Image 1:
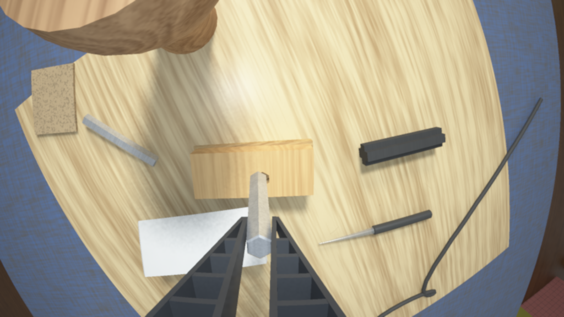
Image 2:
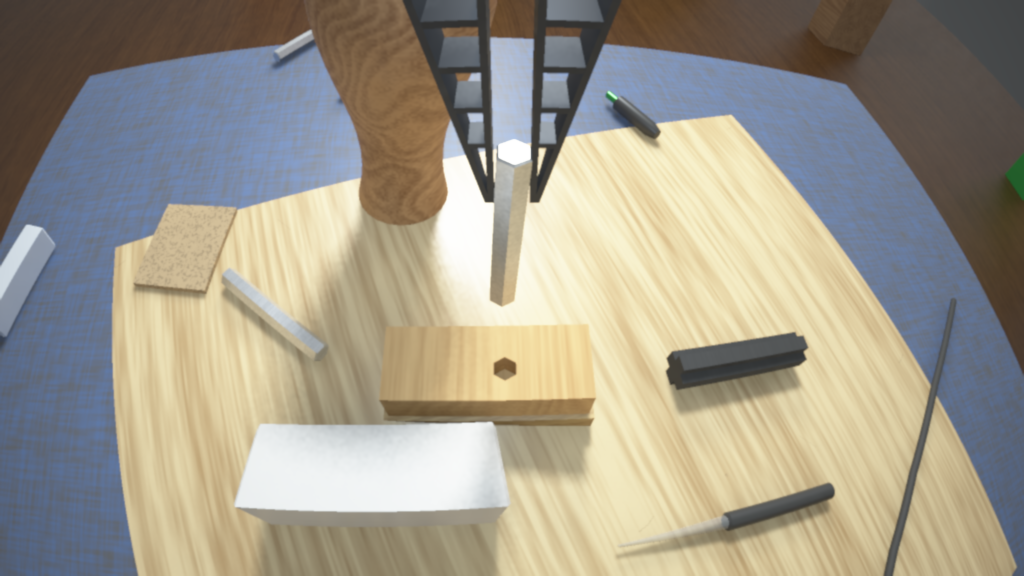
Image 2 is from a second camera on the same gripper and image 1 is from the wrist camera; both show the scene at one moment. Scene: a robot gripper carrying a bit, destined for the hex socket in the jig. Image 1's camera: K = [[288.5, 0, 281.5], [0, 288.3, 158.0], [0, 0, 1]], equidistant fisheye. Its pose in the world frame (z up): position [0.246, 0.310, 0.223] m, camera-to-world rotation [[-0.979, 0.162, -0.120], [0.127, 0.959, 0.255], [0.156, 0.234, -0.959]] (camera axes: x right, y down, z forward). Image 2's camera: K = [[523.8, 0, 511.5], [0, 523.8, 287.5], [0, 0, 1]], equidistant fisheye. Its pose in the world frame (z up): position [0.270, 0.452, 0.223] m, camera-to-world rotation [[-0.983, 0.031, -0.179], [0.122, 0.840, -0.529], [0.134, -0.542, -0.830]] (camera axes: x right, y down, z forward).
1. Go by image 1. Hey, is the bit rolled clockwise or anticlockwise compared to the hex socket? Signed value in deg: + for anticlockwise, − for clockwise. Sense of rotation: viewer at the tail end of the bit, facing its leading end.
-1
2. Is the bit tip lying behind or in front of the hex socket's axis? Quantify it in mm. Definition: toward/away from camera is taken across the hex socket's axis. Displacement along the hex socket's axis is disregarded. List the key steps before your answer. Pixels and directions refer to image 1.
Image 1: leading end at (258, 179), hex socket at (262, 179)
Image 2: leading end at (501, 295), hex socket at (504, 368)
Let g be the gap along the axis, d the offset away from image 1's camera, and s the offset to the right in image 1
s ≈ -2.6 mm
In image 1 it looks 0.4 mm out along the axis: 0.31 g + 0.95 d + 0.02 s = 0.4
In image 2 it looks 24.8 mm out along the axis: 0.41 g - 0.9 d - 0.12 s = 24.8
Solving: g = 35.4 mm, d = -11.1 mm
Answer: in front, 11.1 mm
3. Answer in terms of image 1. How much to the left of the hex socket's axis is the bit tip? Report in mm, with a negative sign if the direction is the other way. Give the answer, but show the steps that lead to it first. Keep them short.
Leading end at (258, 179), hex socket at (262, 179)
Gap along the axis ≈ 35.3 mm
Pushed straight in, it lands at (260, 162)
Its miss has a component of 4.0 px to the left
Scale that way ≈ 1.5 px/mm
Offset = 4.0 / 1.5 = 2.7 mm
Answer: 2.7
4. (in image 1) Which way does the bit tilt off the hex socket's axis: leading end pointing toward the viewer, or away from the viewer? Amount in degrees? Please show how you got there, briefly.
Leading end at (258, 179)
50 mm back along its center line: (259, 223)
If it were straight, that would be at (252, 219)
The difference has a component of 3.0 px away from the viewer
At about 2.31 px/mm, that's 3.0 / 2.31 = 1.3 mm
Its tail end leans asin(1.3 / 50) = 1° that way, so its leading end points toward the viewer
Answer: toward, 1°
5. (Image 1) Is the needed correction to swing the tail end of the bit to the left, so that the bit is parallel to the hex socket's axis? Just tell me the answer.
yes
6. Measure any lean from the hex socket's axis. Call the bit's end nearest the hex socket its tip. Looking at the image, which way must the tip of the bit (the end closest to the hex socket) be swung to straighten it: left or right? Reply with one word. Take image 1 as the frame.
right
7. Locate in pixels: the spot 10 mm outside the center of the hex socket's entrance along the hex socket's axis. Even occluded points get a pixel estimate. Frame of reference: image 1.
(262, 183)
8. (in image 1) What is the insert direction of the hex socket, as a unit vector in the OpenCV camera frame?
[-0.04, -0.24, 0.97]
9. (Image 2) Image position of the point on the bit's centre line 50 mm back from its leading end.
(510, 199)
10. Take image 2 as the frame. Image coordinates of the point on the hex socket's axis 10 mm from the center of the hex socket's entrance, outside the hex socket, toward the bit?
(505, 357)
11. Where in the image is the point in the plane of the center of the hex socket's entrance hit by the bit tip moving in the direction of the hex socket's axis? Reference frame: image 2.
(502, 342)
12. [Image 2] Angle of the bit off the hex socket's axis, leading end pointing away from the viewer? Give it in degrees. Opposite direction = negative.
2
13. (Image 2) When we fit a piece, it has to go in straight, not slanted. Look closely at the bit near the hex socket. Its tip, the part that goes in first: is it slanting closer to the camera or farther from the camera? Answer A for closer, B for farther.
B
